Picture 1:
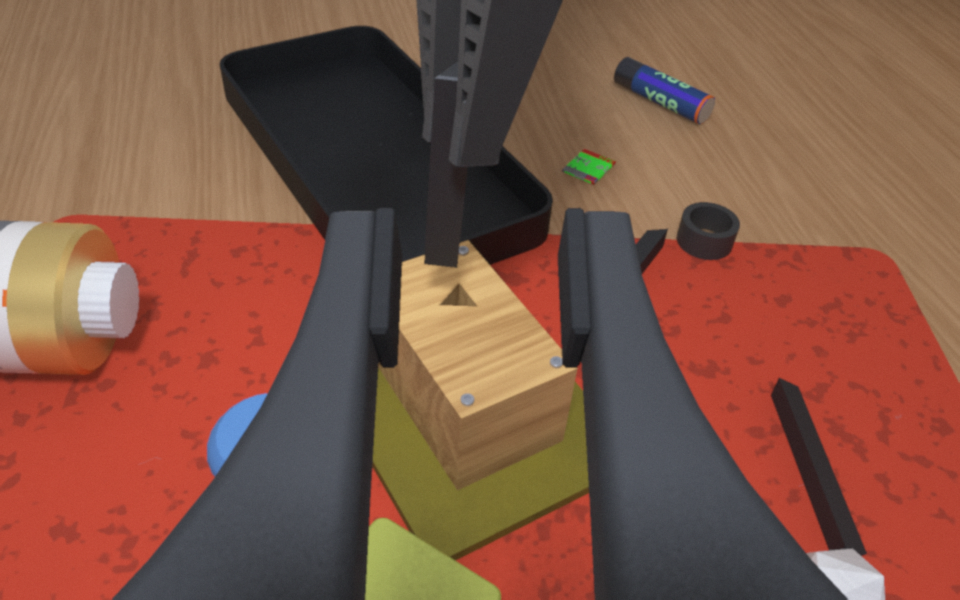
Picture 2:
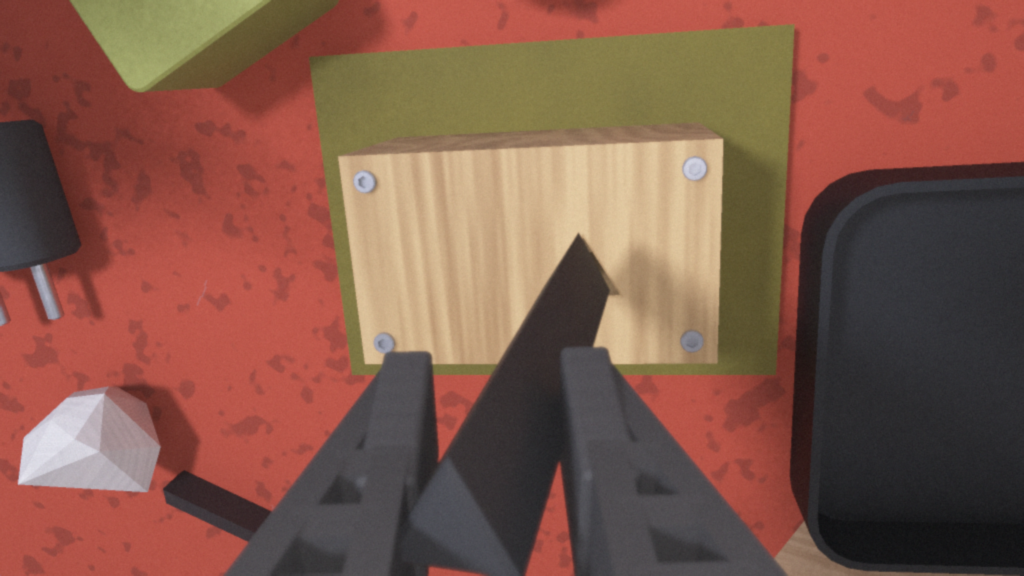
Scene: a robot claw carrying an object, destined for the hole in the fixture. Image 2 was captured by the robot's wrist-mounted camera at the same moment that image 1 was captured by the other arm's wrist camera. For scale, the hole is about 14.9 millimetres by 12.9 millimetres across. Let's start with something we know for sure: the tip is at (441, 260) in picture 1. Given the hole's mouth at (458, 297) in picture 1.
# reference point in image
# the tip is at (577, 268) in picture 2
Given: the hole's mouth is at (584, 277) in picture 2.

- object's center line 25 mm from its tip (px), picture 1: (445, 209)
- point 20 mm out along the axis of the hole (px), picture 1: (460, 258)
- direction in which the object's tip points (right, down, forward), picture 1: [-0.09, 0.66, 0.74]
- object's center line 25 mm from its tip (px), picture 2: (556, 313)
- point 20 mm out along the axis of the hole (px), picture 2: (580, 306)
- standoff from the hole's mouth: 22.3 mm
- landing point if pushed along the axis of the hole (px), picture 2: (583, 240)
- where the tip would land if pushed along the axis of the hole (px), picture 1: (440, 304)

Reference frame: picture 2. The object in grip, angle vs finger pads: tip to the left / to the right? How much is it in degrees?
right, 14°

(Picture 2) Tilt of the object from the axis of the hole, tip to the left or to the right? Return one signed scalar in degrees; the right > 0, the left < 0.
5

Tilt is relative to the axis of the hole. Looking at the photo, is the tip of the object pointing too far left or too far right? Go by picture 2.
It's pointing too far right.

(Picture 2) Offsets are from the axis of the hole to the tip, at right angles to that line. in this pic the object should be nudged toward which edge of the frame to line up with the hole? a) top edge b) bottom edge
b

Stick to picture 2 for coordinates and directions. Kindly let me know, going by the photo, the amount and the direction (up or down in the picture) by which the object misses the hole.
Up, 8.1 mm

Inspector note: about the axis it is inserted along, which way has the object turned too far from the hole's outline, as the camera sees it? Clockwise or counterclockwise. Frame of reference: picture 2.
clockwise

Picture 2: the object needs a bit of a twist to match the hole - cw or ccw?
ccw

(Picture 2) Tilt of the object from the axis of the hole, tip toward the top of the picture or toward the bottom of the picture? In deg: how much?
0°

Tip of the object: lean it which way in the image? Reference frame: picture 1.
Right

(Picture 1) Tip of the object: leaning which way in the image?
Left
